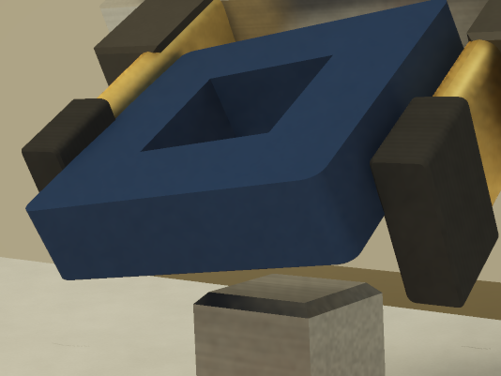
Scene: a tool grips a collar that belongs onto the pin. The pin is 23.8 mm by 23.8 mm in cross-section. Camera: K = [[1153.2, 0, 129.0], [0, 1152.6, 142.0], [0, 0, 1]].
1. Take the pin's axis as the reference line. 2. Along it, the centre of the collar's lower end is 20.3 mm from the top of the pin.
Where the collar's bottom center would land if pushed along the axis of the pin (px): (273, 291)
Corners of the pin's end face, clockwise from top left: (208, 291), (273, 273), (366, 282), (304, 302)
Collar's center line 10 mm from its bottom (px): (246, 125)
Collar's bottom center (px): (268, 175)

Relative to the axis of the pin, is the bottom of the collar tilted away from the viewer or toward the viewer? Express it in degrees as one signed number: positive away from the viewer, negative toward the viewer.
20

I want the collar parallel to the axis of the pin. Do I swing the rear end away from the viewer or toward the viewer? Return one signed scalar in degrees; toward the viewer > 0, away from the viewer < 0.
-20

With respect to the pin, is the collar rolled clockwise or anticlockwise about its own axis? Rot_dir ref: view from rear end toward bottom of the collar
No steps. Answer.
Anticlockwise
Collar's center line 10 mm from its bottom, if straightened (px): (266, 117)
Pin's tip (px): (287, 287)

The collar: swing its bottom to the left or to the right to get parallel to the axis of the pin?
Left

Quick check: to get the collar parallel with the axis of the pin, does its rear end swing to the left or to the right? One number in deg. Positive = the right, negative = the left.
19

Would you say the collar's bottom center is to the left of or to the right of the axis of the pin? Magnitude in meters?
Left, 0.0025 m

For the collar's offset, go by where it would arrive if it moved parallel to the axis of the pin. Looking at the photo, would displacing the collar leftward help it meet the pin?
No

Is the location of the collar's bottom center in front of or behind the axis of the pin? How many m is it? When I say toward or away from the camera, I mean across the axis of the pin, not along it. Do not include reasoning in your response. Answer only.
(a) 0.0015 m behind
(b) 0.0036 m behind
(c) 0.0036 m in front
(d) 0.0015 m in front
c

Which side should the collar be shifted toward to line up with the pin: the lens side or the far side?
the far side
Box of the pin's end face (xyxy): [208, 273, 366, 302]
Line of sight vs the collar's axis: 66°
